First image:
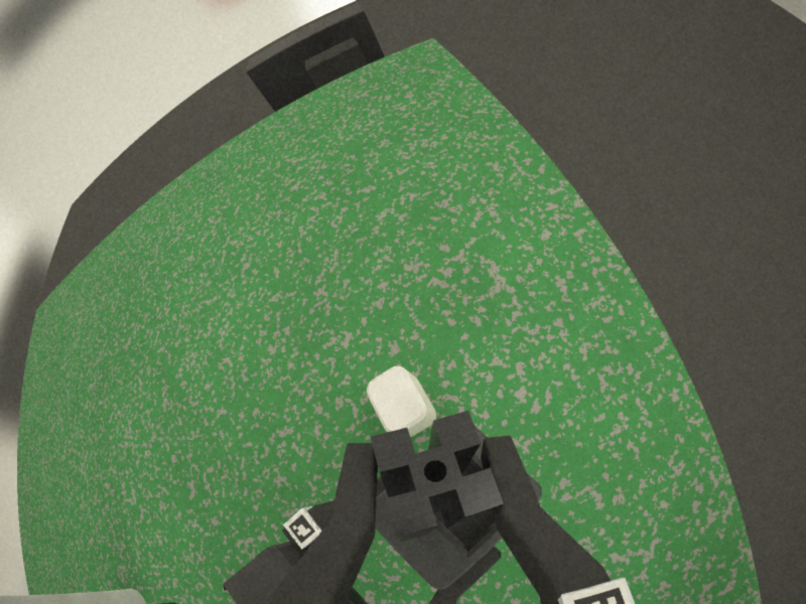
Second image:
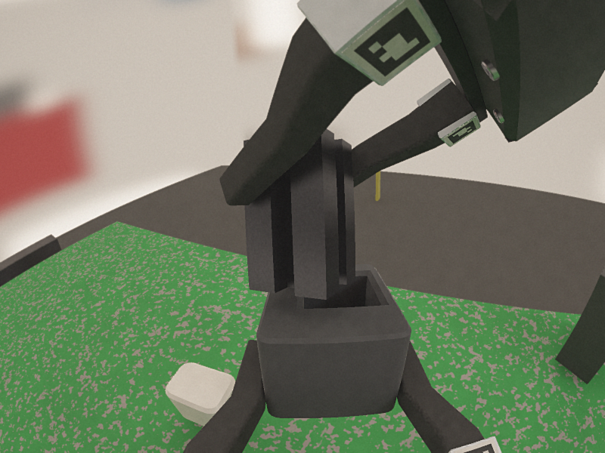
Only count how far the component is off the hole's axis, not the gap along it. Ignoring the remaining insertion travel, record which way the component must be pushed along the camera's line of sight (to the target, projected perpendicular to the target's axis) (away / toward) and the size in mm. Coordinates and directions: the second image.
Away, 11 mm
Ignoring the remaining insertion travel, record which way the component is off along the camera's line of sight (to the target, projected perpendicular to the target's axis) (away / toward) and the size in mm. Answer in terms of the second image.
Toward, 11 mm
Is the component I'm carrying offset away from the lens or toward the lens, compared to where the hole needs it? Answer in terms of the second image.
It's offset toward the lens.
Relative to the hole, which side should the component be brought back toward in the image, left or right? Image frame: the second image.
Right
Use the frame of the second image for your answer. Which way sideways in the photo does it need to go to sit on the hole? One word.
right
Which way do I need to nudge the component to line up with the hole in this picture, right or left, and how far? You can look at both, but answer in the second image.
Right, 13 mm
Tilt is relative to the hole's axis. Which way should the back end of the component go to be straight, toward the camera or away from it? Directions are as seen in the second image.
Toward the camera, by 10.6°.
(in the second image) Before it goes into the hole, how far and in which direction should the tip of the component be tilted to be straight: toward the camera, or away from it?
10.6° away from the camera
